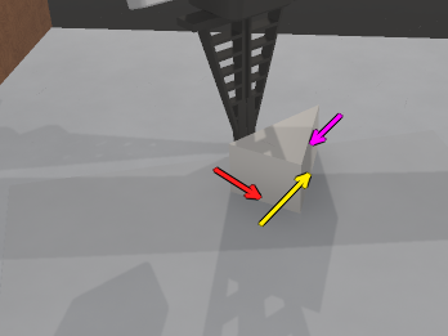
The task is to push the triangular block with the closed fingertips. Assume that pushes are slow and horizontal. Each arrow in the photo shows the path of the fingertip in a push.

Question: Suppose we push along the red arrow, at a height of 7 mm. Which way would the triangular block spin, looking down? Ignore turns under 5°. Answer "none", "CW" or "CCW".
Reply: CCW
